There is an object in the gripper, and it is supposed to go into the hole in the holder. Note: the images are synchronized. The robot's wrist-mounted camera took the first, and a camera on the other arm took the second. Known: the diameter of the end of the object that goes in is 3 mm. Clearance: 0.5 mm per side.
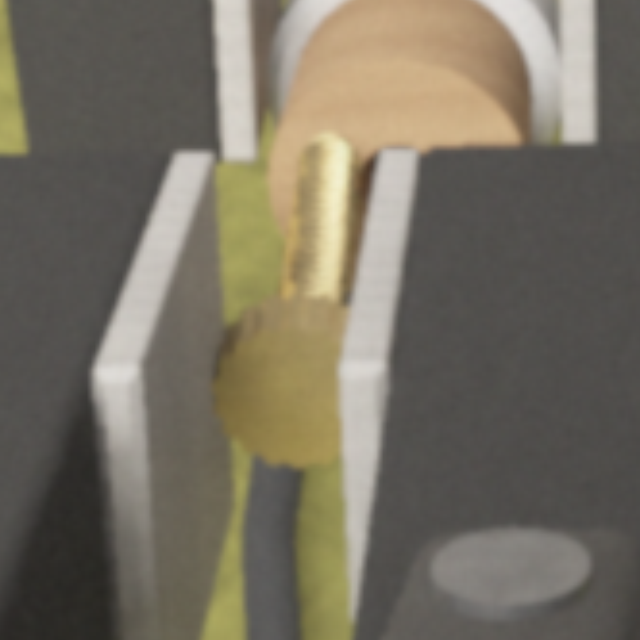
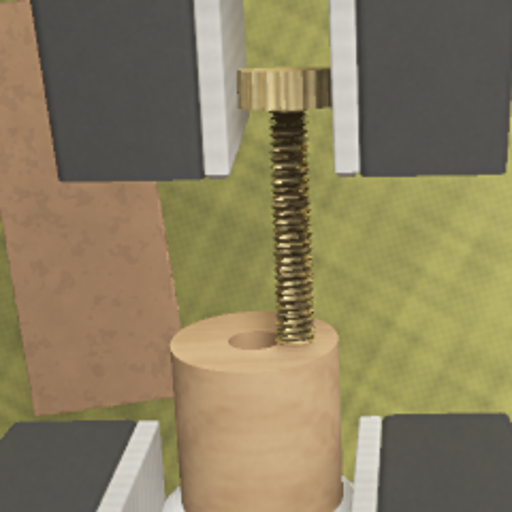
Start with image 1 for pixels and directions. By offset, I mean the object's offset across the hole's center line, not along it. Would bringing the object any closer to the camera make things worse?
Yes
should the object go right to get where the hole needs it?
yes
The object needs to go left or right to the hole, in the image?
Right
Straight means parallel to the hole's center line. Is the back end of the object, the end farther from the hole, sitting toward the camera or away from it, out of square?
Away from it
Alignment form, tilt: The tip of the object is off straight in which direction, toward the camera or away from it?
The tip is off straight by 9° toward the camera.
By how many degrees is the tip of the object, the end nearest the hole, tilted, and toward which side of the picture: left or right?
2° to the left
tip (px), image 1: (330, 159)
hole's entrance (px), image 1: (398, 182)
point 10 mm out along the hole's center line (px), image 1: (385, 262)
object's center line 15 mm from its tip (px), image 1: (305, 333)
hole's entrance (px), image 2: (254, 340)
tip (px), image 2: (295, 341)
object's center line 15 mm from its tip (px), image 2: (289, 138)
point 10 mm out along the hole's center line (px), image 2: (247, 212)
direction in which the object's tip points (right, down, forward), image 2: [0.02, 0.98, 0.20]
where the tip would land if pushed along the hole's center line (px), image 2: (296, 346)
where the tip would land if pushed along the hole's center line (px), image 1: (330, 157)
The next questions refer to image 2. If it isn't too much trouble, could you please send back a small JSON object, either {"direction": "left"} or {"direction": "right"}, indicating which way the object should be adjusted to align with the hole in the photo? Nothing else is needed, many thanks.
{"direction": "left"}
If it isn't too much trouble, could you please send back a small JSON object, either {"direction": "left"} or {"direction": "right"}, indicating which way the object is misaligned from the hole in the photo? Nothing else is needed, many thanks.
{"direction": "right"}
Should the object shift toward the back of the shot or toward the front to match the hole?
Toward the back
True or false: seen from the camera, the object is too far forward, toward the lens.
True
